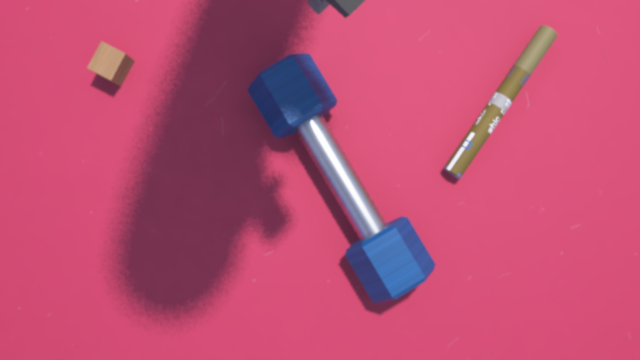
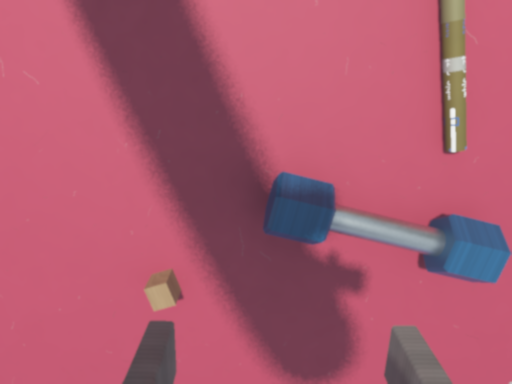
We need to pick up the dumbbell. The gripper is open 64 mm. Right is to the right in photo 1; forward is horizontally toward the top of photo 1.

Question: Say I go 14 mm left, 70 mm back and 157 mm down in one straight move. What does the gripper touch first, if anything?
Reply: Nothing
